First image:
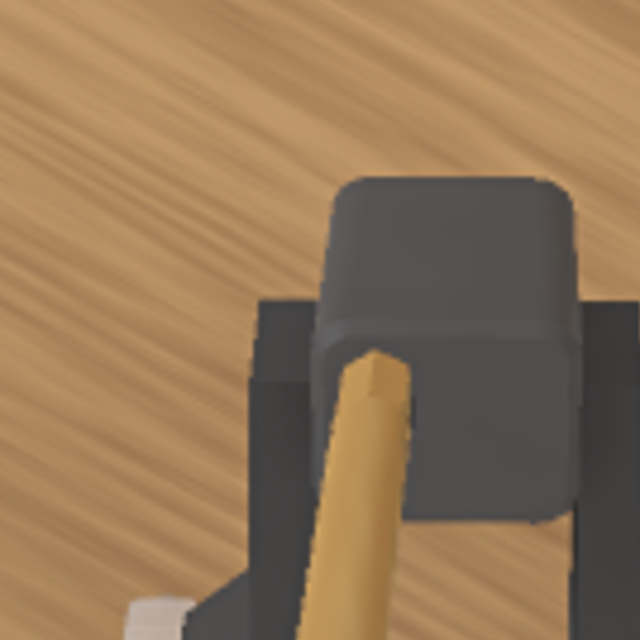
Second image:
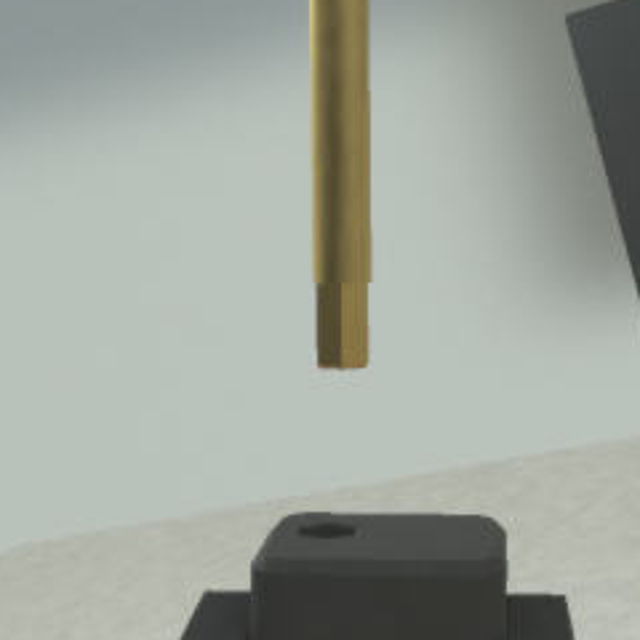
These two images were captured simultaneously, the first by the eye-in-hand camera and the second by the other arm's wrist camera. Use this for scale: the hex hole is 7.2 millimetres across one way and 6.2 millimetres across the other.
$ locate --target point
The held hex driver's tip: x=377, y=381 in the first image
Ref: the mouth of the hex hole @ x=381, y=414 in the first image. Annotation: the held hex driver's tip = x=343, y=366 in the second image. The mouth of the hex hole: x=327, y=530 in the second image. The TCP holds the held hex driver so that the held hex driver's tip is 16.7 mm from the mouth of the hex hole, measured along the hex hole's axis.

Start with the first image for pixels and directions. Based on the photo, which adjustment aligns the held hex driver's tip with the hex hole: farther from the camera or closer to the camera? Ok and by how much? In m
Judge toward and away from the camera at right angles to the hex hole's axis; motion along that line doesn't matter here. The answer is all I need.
Farther, 0.0121 m
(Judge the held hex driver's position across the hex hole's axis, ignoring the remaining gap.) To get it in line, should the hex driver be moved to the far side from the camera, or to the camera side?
To the far side from the camera, 12.1 mm.
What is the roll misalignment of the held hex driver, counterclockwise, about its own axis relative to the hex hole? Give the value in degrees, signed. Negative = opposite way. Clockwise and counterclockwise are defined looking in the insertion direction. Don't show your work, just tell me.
+3
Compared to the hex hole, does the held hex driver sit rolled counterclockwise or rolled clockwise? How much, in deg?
Counterclockwise, 3°
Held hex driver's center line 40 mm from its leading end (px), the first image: x=347, y=604
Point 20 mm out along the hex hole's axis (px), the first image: x=372, y=513
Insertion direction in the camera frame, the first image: [0.01, -0.45, 0.89]
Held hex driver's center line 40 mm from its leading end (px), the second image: x=339, y=25
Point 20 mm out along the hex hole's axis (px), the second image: x=328, y=351
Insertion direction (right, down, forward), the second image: [-0.01, 1.00, 0.08]
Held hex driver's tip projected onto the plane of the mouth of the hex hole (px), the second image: x=342, y=505
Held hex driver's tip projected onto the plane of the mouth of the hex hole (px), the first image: x=385, y=304
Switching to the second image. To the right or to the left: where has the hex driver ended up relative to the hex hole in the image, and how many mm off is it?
To the right, 1.7 mm
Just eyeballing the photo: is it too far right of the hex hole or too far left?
It's too far right.
